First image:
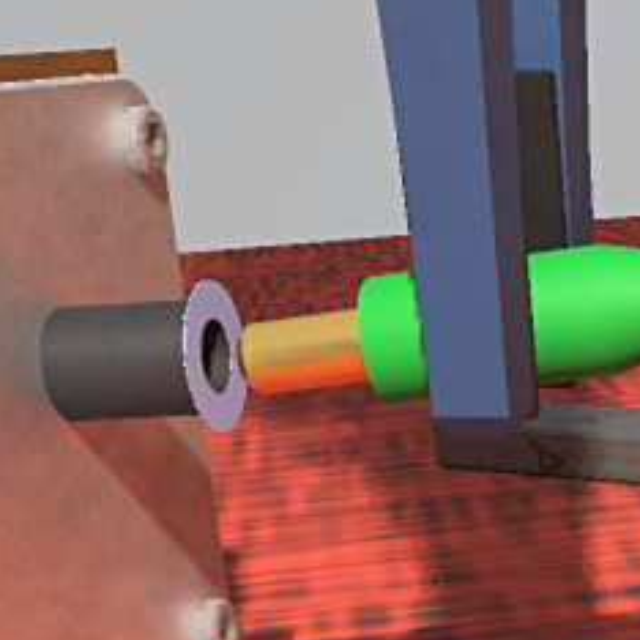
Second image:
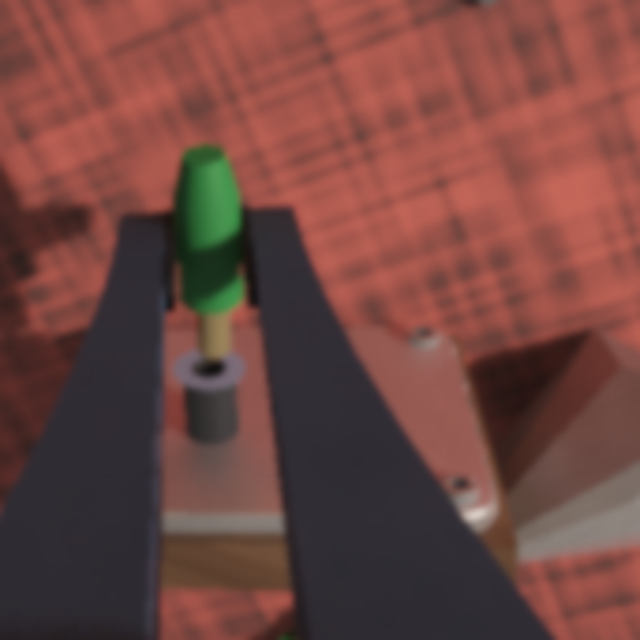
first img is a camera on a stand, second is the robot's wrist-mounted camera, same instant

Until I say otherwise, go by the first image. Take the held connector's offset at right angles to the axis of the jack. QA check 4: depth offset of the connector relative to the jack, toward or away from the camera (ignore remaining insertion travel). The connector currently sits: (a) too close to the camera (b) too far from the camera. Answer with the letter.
a
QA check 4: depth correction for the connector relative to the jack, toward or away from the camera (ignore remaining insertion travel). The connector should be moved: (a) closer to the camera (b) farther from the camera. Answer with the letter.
b
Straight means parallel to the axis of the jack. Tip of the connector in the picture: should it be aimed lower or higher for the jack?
higher
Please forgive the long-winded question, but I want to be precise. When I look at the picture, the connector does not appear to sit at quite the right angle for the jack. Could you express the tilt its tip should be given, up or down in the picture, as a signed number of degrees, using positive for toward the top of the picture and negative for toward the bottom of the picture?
+5°
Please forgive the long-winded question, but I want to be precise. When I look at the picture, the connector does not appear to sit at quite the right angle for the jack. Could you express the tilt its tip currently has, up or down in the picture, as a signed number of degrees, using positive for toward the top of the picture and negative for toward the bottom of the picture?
-5°
